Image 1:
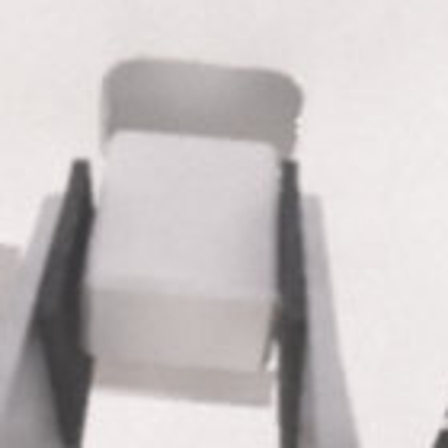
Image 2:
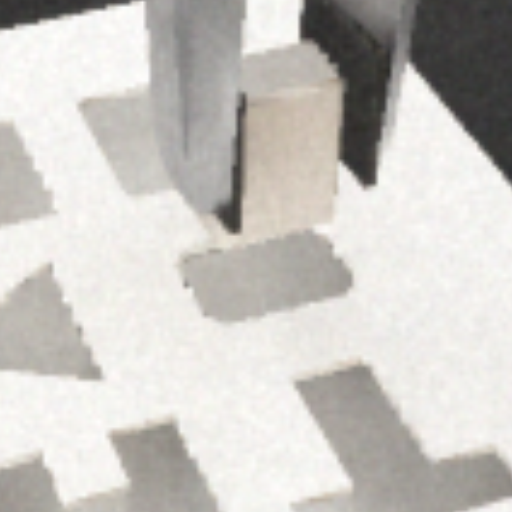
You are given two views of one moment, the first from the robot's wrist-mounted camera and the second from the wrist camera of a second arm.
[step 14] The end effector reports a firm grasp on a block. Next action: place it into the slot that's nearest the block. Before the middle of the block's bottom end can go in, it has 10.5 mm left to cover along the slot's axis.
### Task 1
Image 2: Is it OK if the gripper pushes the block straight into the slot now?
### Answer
Yes. It's lined up and straight, so slide it straight in.
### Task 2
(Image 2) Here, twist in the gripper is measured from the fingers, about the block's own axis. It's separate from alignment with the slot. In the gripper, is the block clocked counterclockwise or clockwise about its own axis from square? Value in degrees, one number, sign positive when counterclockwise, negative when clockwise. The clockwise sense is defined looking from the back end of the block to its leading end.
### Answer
-6
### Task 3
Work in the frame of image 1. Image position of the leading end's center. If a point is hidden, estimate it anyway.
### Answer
[191, 173]
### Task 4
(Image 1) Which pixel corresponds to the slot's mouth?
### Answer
[203, 124]
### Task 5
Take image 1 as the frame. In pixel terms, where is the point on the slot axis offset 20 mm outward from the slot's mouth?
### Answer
[195, 224]
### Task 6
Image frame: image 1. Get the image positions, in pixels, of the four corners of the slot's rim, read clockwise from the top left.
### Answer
[109, 58], [308, 77], [289, 186], [104, 169]
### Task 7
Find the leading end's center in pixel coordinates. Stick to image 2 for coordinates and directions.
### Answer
[263, 217]
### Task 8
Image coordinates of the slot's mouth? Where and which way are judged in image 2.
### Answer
[267, 269]
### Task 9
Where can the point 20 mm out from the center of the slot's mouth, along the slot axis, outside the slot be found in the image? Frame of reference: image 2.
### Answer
[271, 164]
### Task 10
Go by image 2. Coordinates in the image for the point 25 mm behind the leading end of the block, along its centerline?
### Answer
[268, 77]
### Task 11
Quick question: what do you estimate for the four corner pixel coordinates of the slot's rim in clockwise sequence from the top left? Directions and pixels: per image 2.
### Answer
[172, 254], [317, 217], [363, 285], [213, 325]
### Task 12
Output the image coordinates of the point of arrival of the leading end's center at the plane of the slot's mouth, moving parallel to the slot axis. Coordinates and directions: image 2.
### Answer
[261, 271]
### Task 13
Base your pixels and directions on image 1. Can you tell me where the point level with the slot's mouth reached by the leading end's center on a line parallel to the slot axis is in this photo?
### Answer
[195, 123]
